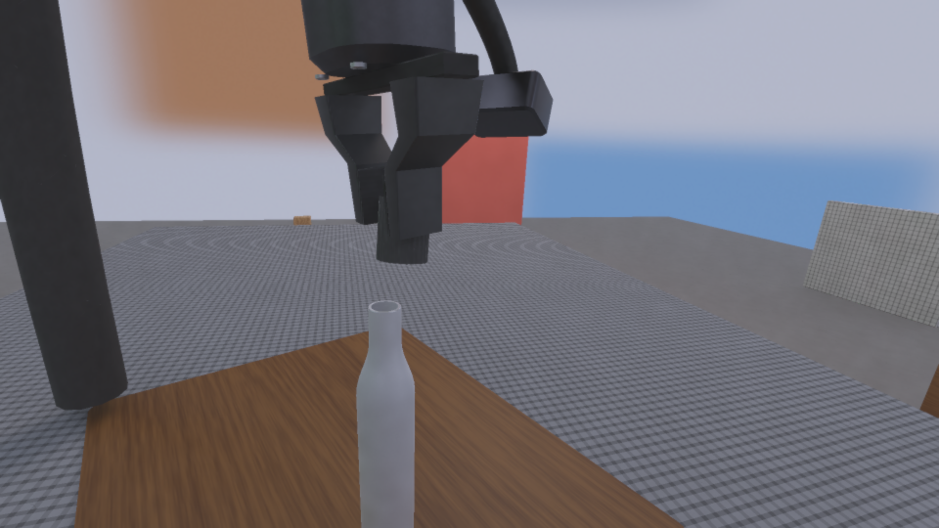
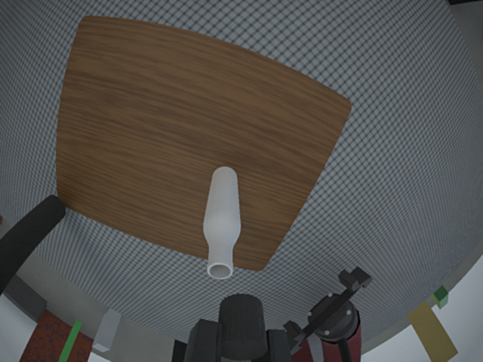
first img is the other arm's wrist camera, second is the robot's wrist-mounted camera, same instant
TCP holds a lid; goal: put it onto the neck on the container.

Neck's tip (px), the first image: [384, 306]
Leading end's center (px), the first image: [402, 260]
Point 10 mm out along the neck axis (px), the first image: [384, 285]
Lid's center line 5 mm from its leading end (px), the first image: [402, 248]
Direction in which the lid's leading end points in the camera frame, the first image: [-0.08, 0.99, 0.14]
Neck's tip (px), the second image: [219, 271]
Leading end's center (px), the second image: [241, 307]
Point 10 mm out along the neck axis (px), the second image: [219, 285]
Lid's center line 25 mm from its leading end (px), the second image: [241, 349]
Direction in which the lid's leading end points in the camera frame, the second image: [-0.01, -0.27, 0.96]
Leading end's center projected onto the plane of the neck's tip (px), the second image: [239, 272]
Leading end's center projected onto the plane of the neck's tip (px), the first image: [402, 312]
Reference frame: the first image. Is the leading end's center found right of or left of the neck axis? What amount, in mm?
Right, 7.6 mm
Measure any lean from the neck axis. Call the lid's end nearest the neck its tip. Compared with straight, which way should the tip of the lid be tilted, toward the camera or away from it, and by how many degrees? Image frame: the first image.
Away from the camera, 8°
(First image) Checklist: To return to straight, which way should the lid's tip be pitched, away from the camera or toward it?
The tip should be pitched 8° away from the camera.
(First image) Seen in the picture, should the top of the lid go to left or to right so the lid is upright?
left
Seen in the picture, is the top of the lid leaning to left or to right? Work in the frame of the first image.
right
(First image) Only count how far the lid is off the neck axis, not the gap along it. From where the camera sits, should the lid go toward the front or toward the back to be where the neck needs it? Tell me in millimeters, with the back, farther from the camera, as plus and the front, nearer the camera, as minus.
+8.1 mm
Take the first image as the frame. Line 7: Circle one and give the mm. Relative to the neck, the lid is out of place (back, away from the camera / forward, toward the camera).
Forward, toward the camera, 8.1 mm
